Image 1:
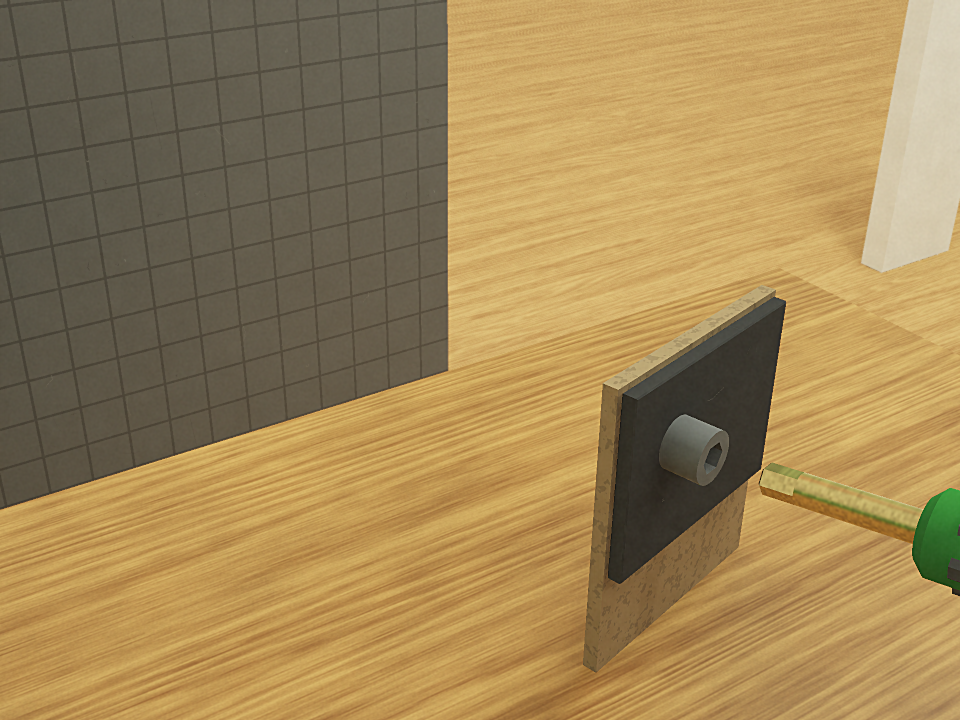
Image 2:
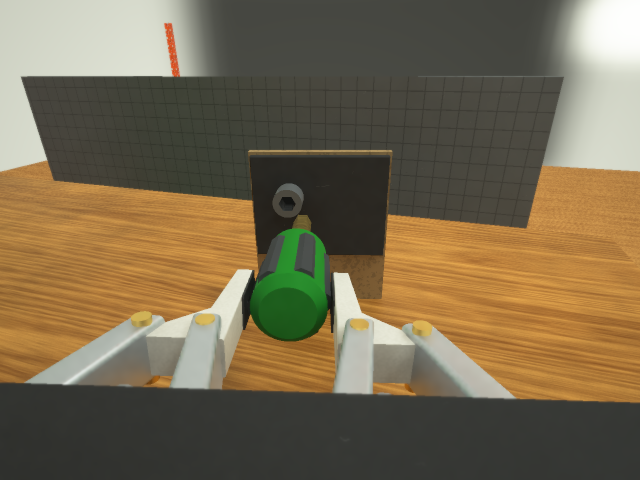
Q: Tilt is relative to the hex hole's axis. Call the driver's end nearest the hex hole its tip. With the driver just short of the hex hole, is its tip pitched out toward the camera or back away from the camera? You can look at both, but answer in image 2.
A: Back away from the camera

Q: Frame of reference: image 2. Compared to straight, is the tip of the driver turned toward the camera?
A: No

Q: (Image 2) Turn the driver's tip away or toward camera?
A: toward

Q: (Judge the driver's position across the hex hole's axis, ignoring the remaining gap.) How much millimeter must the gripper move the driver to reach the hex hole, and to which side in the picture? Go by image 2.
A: 10.2 mm to the left

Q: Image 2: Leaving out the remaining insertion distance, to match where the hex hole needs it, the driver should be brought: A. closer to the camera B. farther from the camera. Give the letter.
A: A

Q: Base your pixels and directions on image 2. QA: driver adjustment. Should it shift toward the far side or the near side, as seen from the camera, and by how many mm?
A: Near side, 2.8 mm

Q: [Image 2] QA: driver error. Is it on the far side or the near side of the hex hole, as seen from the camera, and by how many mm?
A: Far side, 2.8 mm
